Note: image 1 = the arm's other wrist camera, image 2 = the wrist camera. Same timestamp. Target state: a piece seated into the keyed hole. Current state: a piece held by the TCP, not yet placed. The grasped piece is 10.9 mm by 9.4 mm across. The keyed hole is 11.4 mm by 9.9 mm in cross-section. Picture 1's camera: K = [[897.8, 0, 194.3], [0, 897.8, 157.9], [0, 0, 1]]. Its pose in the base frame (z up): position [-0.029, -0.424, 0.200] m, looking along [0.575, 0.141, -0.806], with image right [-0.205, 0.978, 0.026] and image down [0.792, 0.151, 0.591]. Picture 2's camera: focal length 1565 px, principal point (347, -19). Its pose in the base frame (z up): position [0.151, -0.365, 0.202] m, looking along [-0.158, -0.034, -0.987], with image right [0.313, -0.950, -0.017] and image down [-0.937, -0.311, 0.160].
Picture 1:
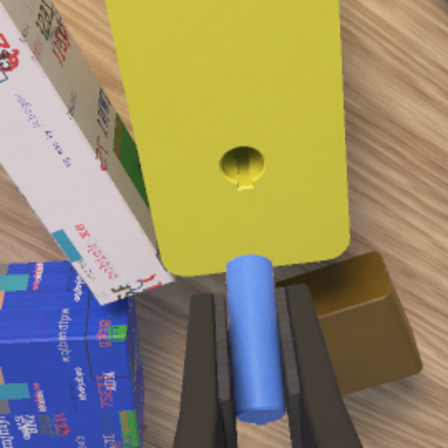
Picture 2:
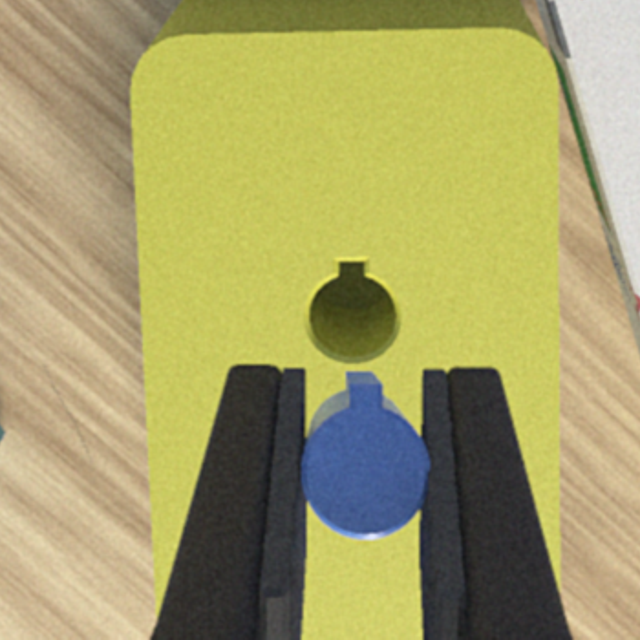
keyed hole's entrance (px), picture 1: (242, 165)
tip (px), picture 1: (249, 264)
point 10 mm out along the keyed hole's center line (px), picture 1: (245, 192)
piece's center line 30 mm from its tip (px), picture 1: (260, 412)
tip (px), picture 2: (358, 440)
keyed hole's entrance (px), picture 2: (352, 317)
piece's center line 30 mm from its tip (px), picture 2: (365, 471)
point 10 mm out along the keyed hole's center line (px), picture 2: (351, 352)
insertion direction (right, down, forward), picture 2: [0.02, -0.16, 0.99]
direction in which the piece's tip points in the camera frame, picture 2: [-0.01, 0.21, 0.98]
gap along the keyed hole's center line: 32.2 mm
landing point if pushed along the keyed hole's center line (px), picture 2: (361, 311)
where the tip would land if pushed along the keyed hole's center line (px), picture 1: (238, 168)
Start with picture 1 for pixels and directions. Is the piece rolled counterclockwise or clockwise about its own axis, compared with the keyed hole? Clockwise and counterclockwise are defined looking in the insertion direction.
clockwise
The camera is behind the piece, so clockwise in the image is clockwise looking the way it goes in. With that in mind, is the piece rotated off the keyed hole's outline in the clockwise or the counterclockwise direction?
It's rotated off in the clockwise direction.
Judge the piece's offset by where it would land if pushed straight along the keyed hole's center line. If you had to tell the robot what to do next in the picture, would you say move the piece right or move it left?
I'd say move it right.
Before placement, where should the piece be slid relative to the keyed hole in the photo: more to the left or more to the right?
It should be slid more to the right.
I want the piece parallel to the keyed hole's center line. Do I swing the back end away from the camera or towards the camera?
towards
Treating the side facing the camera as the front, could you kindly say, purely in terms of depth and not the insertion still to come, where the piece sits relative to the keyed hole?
Behind it
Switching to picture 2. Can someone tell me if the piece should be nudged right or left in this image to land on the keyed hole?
It should be nudged left.
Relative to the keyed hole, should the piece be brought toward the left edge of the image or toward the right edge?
It should be brought toward the left edge.
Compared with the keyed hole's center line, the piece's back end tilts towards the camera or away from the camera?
towards
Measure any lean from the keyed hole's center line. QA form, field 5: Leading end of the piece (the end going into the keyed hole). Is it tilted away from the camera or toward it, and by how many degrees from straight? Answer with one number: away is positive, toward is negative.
21°
